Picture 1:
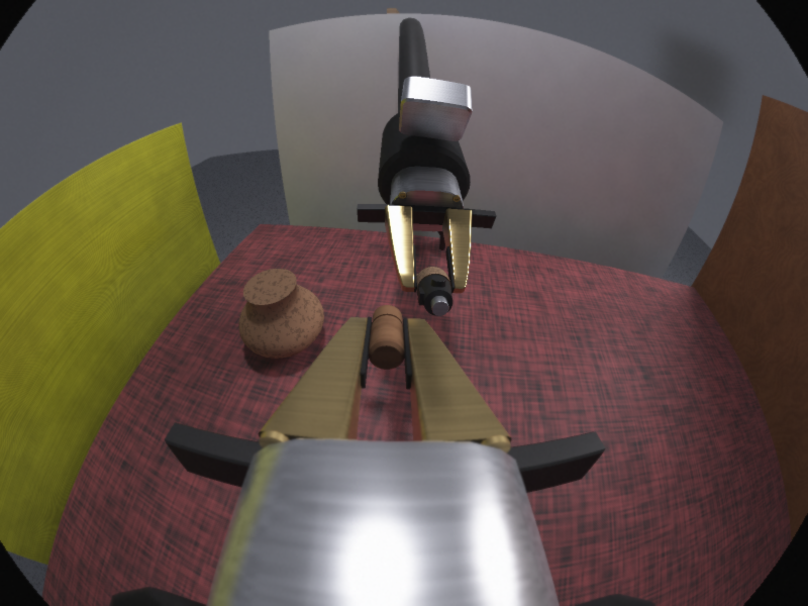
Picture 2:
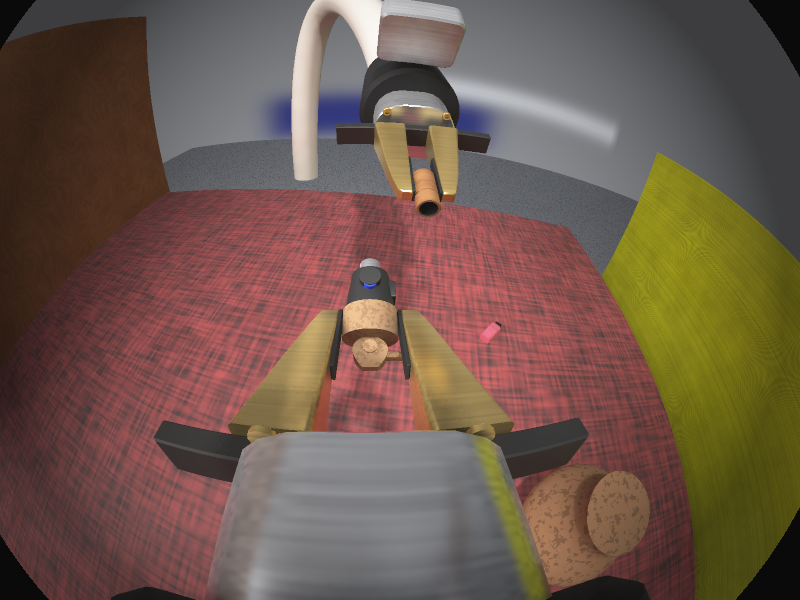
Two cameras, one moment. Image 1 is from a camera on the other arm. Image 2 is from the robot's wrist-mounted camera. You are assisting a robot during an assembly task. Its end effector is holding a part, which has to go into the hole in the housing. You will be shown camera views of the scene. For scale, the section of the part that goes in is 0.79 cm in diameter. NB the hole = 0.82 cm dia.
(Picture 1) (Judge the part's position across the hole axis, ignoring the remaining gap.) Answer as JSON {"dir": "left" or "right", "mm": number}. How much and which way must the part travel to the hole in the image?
{"dir": "left", "mm": 22.0}

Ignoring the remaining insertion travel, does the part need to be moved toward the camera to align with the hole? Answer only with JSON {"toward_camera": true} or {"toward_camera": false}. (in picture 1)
{"toward_camera": true}

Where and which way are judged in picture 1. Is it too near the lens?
No

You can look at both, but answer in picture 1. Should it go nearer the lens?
Yes
